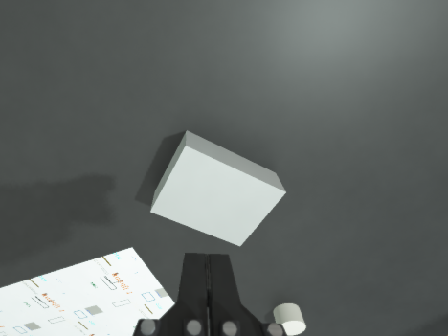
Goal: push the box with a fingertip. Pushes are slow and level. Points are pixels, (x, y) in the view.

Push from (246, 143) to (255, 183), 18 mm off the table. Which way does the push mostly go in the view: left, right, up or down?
down

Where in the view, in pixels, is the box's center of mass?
(215, 191)

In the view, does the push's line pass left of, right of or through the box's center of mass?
Right of it

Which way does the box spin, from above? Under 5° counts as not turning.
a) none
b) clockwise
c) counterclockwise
b
